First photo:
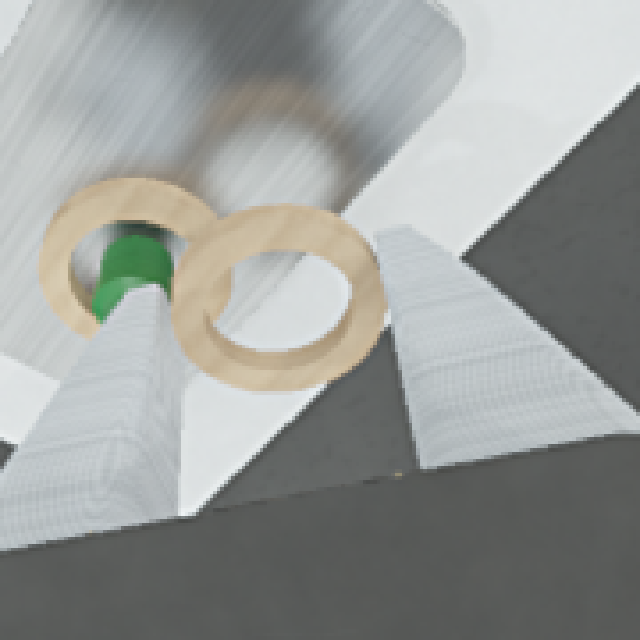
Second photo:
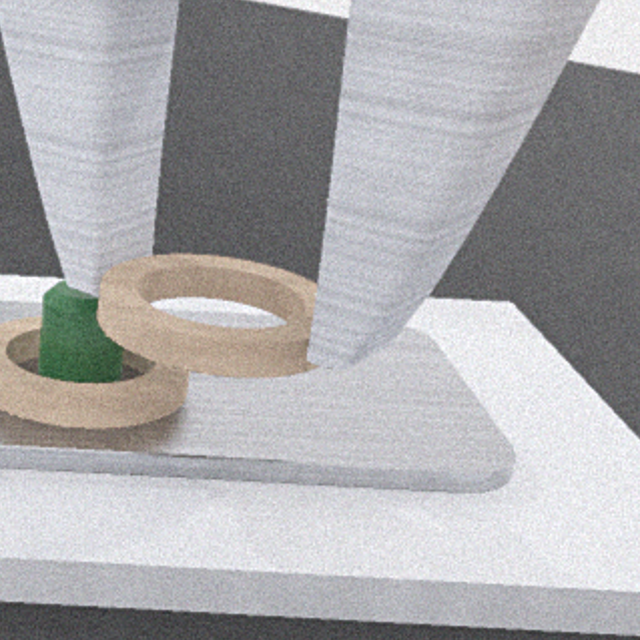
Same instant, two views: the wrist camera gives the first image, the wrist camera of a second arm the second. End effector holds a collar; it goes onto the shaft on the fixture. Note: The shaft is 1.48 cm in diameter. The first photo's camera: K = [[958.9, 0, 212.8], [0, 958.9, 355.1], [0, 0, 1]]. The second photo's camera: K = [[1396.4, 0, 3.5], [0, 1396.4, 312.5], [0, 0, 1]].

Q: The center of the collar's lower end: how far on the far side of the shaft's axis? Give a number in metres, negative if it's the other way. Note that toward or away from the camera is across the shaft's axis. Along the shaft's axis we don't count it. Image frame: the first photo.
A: -0.0070
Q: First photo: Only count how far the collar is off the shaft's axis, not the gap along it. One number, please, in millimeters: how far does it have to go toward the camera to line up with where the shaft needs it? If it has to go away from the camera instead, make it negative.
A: -7.0 mm
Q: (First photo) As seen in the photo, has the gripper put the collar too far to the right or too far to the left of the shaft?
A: It has put it too far to the right.
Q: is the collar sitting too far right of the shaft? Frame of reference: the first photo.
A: yes
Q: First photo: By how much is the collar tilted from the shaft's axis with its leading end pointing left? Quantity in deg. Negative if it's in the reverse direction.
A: 2
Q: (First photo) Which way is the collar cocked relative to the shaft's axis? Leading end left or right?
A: Left
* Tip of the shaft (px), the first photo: (130, 316)
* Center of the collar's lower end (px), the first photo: (276, 294)
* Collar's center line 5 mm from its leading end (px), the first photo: (278, 310)
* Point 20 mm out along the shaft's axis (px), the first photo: (121, 388)
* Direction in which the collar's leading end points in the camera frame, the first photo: [-0.02, -0.64, 0.77]
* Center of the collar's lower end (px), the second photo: (215, 328)
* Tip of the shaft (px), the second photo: (85, 288)
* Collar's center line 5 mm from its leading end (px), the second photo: (220, 299)
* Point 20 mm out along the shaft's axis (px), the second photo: (94, 175)
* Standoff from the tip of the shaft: 0.0009 m
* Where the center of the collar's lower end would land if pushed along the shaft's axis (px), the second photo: (215, 333)
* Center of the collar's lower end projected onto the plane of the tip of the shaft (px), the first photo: (276, 291)
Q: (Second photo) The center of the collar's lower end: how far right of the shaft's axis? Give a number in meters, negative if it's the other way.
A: 0.0219
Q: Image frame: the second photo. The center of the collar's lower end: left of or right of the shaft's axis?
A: Right
